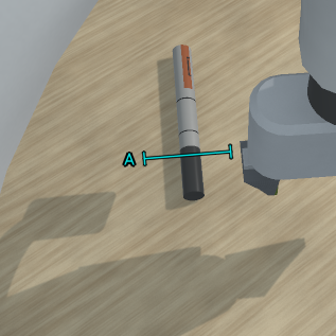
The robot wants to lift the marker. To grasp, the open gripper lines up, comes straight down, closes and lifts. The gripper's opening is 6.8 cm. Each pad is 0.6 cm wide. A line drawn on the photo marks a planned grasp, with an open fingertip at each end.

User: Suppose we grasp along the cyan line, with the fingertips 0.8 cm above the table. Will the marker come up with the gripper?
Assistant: Yes.
